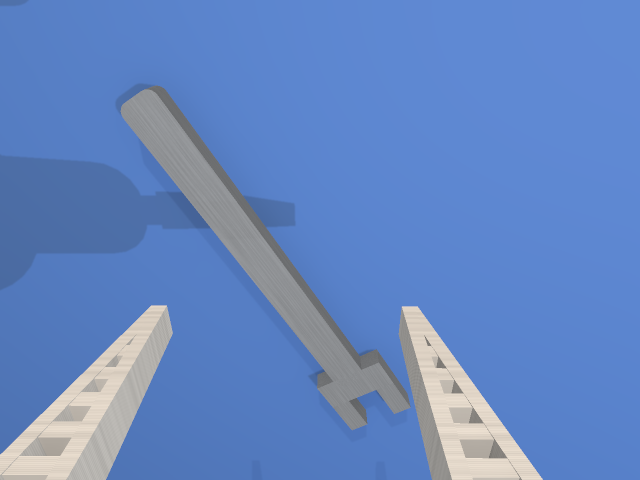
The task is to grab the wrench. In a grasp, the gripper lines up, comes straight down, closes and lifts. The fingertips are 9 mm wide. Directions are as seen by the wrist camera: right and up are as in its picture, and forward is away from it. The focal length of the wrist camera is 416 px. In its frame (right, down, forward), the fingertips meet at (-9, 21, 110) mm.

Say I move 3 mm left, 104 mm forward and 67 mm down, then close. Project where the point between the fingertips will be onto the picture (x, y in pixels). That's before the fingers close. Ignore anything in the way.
(296, 411)

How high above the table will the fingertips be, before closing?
4 mm

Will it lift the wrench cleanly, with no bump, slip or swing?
No
